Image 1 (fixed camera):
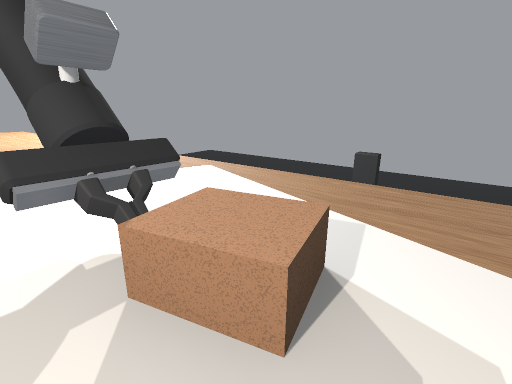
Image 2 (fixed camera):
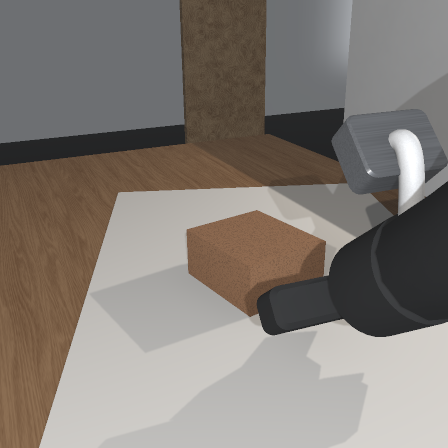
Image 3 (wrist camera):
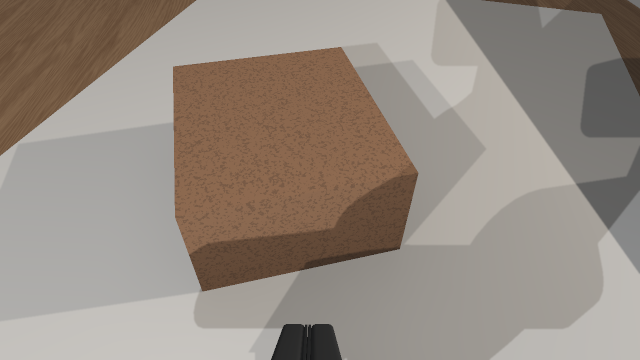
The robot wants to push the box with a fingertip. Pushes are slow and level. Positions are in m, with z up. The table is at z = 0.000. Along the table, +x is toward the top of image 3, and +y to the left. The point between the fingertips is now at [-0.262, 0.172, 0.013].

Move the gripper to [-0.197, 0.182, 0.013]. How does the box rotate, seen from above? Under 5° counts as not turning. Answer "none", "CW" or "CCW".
none

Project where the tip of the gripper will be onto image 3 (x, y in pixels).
[287, 206]

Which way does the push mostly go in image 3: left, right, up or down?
up

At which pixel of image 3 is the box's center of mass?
[280, 153]
